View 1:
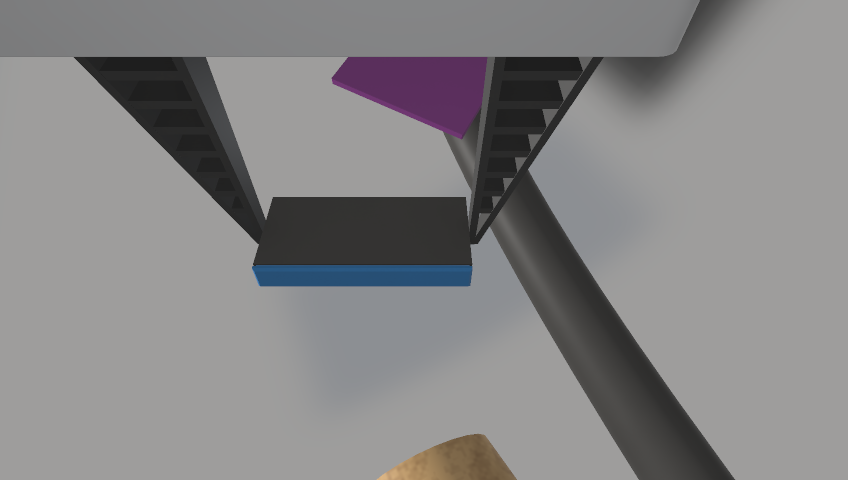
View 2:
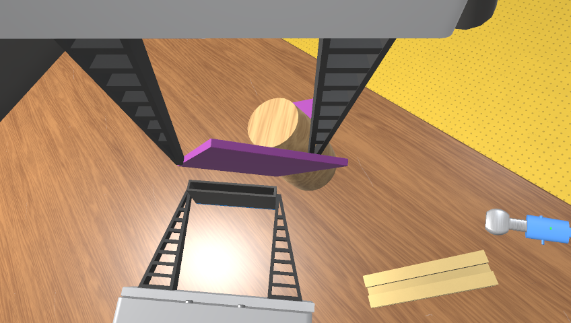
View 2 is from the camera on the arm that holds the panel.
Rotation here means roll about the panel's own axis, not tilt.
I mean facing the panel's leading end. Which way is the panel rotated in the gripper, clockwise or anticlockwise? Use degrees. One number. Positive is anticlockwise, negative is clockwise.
4

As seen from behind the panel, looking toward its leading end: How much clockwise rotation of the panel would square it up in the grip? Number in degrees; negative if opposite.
-4

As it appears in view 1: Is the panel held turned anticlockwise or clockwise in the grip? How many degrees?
4° anticlockwise

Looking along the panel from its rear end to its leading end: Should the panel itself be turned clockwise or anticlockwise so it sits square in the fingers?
Anticlockwise

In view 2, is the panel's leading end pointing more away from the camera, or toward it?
Away
